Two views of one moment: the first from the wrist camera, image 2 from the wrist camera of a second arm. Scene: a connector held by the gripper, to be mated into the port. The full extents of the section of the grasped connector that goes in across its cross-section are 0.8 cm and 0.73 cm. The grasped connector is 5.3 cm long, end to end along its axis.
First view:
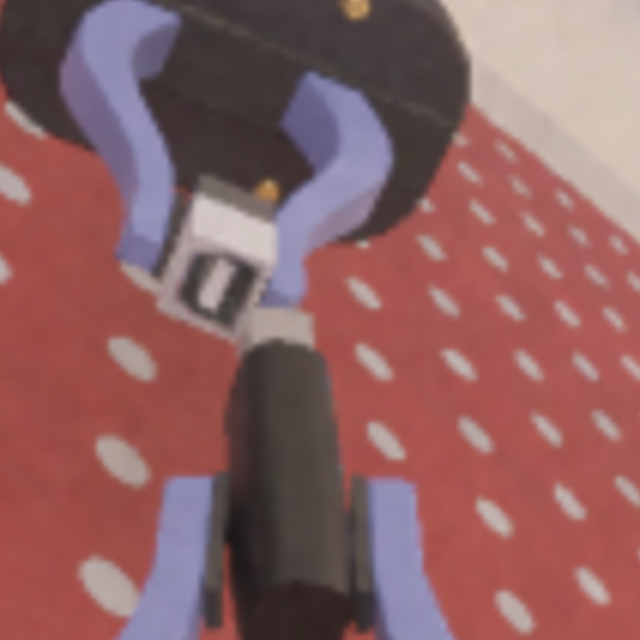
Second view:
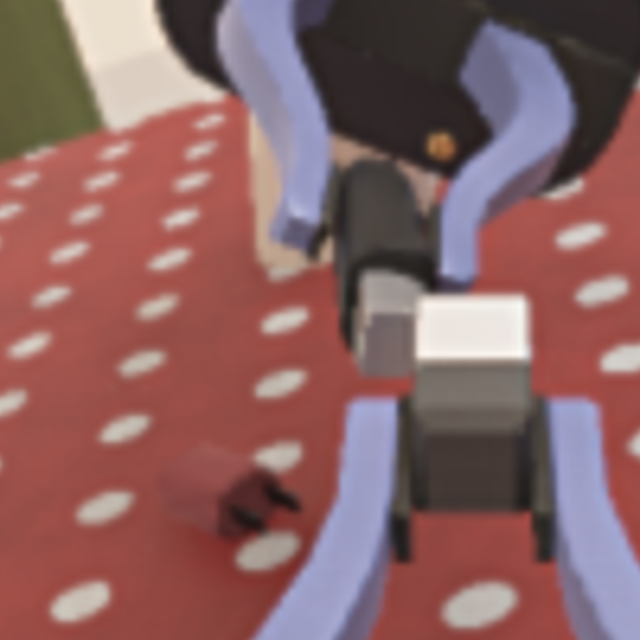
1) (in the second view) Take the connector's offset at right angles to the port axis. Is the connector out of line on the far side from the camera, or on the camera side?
On the far side from the camera, 2 mm.
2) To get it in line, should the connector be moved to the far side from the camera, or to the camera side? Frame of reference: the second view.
To the camera side, 2 mm.
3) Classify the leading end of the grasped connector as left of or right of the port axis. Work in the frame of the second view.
Left
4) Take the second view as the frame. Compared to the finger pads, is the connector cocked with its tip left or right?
Right
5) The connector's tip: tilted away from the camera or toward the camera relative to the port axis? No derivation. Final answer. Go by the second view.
Toward
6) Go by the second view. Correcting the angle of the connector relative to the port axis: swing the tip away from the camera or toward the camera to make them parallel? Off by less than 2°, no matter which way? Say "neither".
Away
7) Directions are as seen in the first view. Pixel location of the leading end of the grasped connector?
x=271, y=334
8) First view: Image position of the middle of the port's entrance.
x=216, y=287
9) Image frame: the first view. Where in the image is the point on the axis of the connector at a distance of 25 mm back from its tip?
x=282, y=457
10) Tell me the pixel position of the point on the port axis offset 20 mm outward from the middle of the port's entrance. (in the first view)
x=209, y=353
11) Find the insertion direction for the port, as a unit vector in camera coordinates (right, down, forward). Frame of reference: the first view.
[0.02, -0.46, 0.89]
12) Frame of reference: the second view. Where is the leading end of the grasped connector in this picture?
x=396, y=344
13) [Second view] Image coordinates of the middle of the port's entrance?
x=472, y=345
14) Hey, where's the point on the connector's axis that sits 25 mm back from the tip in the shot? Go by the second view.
x=382, y=268
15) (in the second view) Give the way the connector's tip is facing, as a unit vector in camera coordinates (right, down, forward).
[0.11, 0.38, -0.92]
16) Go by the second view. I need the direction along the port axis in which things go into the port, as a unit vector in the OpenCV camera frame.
[0.00, 0.50, -0.87]
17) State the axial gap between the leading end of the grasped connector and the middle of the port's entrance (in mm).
3 mm
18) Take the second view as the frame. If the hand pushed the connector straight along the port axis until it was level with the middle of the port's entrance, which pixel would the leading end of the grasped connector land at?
x=394, y=359
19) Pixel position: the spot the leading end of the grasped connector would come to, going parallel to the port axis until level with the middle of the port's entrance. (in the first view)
x=271, y=324
